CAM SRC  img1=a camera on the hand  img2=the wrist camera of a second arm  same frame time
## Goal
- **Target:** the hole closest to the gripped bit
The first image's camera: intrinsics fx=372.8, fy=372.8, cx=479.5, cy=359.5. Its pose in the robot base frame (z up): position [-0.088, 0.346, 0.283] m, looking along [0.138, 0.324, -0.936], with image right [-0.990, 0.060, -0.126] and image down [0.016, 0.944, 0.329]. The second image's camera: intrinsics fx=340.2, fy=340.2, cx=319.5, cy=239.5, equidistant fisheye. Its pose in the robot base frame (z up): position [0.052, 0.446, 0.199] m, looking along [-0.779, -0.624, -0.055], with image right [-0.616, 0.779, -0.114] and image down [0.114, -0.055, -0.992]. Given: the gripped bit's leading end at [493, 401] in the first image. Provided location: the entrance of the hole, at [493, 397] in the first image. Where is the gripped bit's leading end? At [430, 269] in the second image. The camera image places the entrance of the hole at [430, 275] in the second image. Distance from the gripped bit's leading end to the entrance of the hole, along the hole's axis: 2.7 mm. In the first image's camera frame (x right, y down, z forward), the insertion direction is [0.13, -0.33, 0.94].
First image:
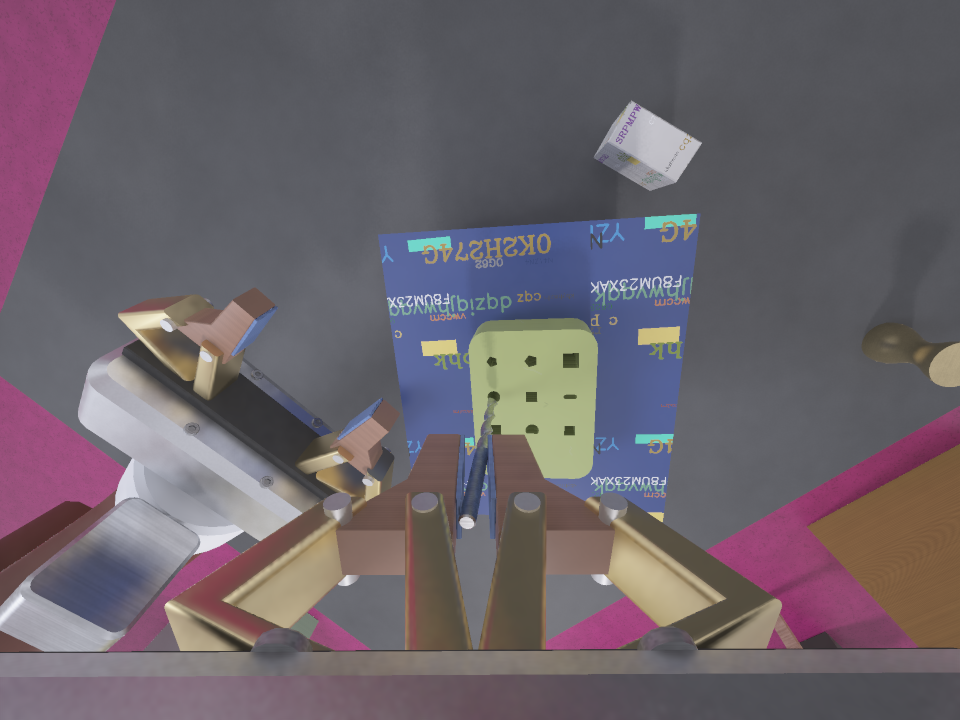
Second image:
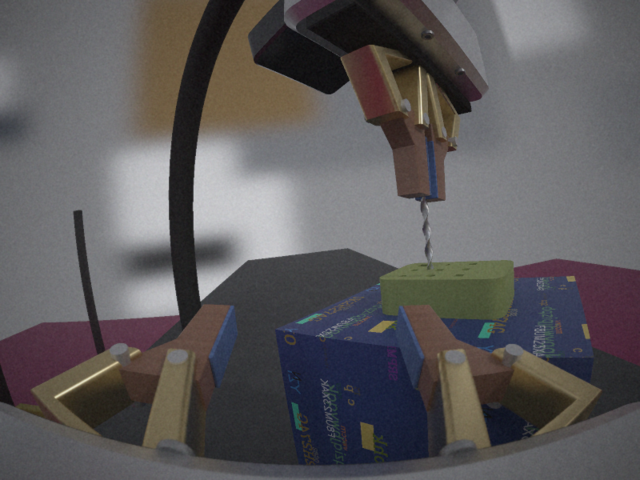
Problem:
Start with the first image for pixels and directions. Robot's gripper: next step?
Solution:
It's lined up and straight, so guide it straight in.
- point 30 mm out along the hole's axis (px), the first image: [483, 447]
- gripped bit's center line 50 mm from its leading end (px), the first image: [469, 511]
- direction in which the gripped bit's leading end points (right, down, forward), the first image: [0.13, -0.33, 0.94]
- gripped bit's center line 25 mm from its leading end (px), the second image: [424, 206]
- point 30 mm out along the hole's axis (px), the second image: [423, 200]
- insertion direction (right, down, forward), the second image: [0.11, 0.99, 0.06]
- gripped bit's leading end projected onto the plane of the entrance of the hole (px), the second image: [430, 275]
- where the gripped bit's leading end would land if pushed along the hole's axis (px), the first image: [493, 397]
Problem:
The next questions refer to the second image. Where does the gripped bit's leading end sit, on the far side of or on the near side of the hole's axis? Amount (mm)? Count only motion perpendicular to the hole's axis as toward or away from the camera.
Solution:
near side, 0.1 mm
